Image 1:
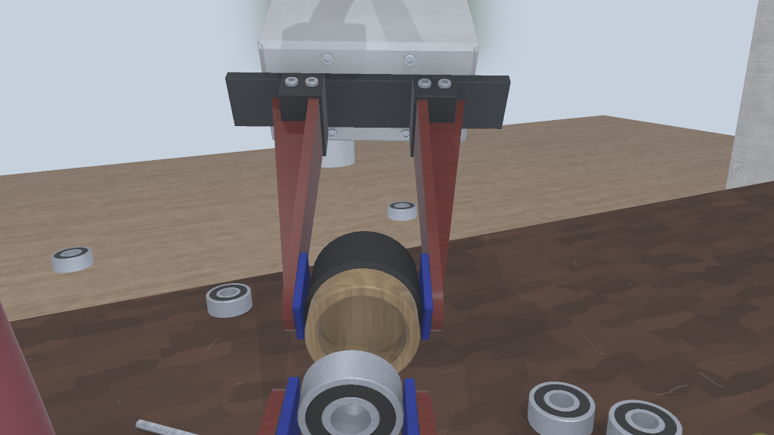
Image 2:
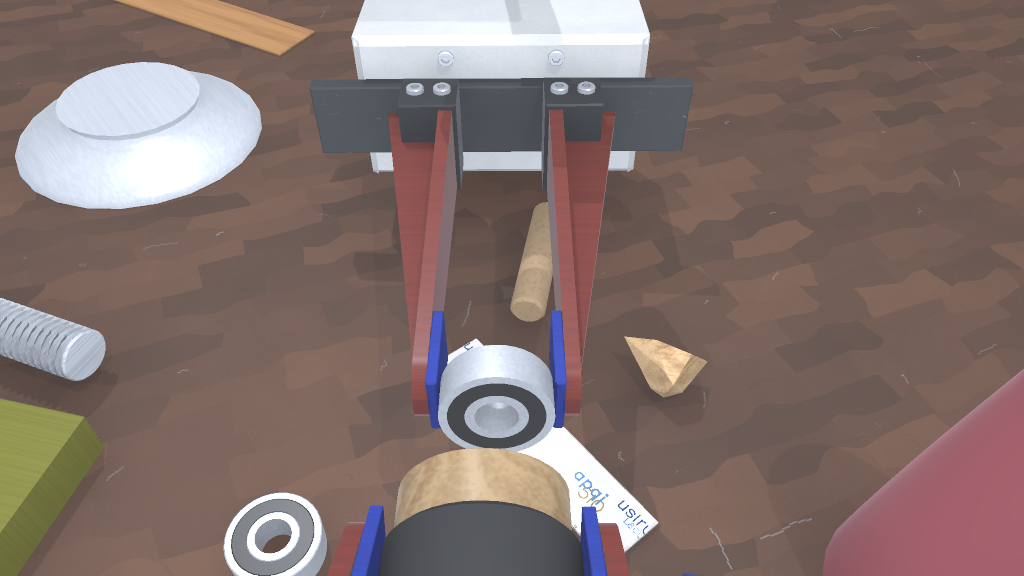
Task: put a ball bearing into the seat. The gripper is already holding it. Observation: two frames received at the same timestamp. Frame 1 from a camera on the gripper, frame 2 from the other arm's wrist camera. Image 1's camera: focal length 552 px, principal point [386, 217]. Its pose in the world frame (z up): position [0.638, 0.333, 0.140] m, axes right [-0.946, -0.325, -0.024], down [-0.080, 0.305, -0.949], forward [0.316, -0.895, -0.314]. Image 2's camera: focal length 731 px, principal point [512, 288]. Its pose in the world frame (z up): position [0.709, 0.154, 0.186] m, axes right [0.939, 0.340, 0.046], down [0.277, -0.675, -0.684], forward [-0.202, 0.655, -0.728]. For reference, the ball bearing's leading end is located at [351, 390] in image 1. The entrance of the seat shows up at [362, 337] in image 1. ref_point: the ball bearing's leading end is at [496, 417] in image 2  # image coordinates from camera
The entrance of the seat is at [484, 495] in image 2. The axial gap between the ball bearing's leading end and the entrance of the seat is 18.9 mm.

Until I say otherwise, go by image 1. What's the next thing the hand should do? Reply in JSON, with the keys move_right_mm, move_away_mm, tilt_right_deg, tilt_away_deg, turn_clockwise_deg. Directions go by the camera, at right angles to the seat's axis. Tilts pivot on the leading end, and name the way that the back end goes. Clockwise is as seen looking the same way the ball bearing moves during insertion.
{"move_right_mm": 1.9, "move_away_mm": -2.1, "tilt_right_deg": -1, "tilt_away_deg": -4, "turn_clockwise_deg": 0}
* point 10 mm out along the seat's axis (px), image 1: [361, 360]
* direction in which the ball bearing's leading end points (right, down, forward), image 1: [-0.03, -0.43, 0.90]
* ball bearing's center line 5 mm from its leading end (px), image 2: [496, 398]
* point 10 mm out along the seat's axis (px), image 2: [485, 449]
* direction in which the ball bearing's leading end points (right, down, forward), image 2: [0.01, 0.64, -0.77]
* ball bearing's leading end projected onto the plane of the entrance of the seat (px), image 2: [495, 501]
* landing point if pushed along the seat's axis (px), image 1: [354, 343]
